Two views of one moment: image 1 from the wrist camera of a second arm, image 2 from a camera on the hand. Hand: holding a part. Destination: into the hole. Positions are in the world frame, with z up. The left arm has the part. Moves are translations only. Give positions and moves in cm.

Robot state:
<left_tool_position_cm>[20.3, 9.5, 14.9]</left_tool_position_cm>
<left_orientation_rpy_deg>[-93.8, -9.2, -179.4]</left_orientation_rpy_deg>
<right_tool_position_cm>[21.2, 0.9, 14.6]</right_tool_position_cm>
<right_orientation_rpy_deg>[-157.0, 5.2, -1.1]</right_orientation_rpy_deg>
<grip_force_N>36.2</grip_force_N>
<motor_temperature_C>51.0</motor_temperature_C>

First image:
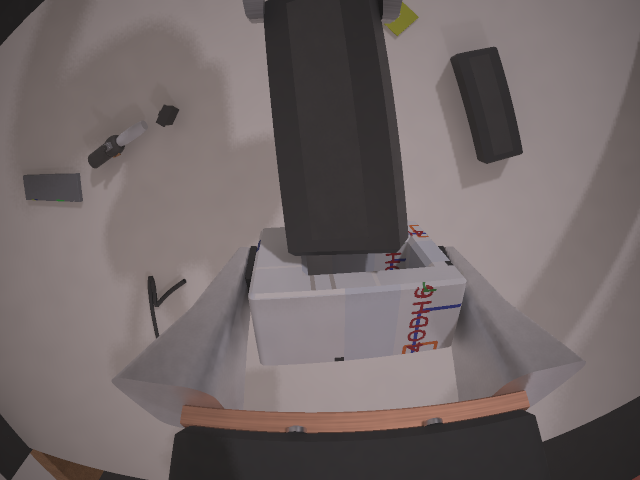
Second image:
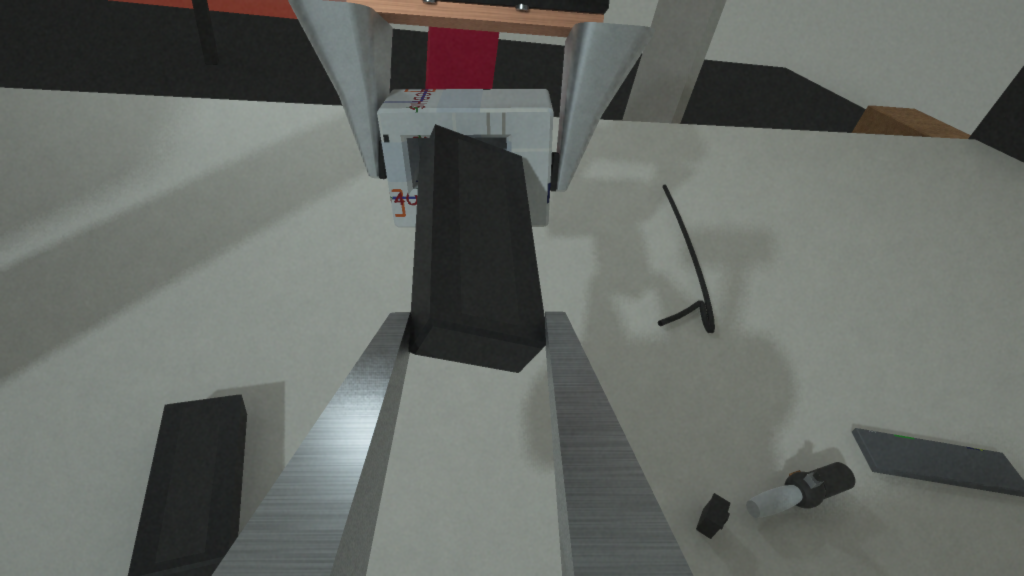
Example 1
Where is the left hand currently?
[20.3, 9.5, 14.9]

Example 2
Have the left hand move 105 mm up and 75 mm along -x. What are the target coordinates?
[12.8, 9.5, 25.4]
